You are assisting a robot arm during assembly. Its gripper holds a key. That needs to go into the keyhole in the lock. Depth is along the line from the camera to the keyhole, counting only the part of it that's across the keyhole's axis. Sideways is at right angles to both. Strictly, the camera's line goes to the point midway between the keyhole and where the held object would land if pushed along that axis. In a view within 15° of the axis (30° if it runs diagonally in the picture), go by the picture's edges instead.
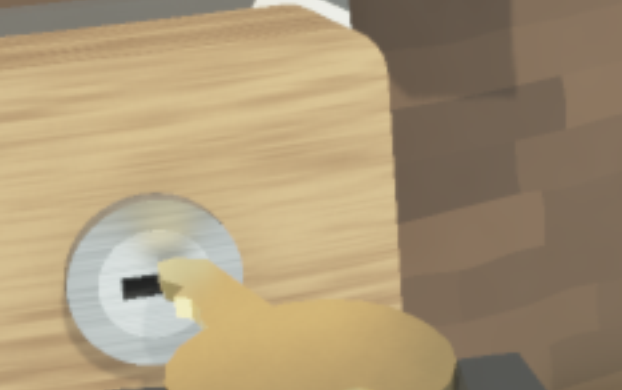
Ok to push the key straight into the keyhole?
Not yet. Tilt the key's back end 12° to the left and 8° nearer to the camera, pivoting on its leading end. Roll it 2° clockwise, as seen from its back end. Shift the key 2 mm to the left and 2 mm further from the camera. Then slide it straight in.
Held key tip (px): (167, 269)
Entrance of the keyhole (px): (156, 284)
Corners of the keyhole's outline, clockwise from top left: (120, 278), (189, 268), (191, 289), (123, 300)
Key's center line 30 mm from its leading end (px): (299, 372)
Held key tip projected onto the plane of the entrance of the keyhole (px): (162, 261)
